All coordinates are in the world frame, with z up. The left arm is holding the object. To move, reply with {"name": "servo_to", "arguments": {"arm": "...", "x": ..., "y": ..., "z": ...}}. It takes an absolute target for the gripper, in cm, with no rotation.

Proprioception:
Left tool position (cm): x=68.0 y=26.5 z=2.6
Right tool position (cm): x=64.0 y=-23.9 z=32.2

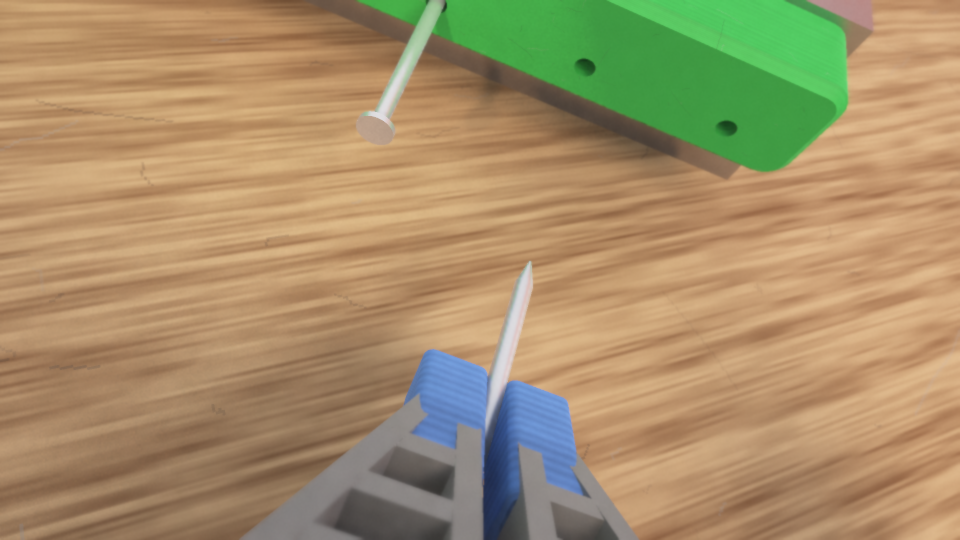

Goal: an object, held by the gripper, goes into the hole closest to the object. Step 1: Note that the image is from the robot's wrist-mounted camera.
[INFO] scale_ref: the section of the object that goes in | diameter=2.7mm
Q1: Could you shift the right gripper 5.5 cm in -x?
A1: {"name": "servo_to", "arguments": {"arm": "right", "x": 58.5, "y": -23.9, "z": 32.2}}
